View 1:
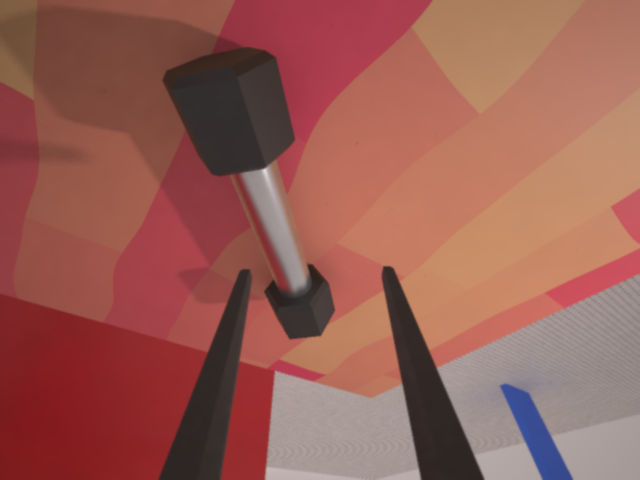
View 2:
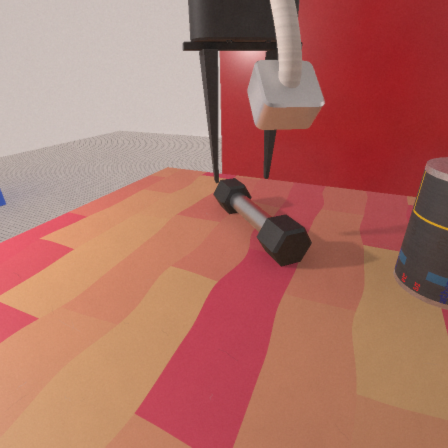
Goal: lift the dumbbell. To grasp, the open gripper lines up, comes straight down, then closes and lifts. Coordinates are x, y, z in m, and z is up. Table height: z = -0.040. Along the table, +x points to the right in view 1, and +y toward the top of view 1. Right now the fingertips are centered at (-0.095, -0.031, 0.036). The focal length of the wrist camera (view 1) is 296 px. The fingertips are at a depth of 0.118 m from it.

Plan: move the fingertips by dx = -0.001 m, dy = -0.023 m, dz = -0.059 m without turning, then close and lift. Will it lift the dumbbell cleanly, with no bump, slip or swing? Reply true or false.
false

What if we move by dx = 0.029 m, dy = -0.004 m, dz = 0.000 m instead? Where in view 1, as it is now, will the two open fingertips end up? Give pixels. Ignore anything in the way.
(325, 279) and (452, 276)

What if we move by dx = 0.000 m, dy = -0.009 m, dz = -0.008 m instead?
(257, 273) and (375, 271)
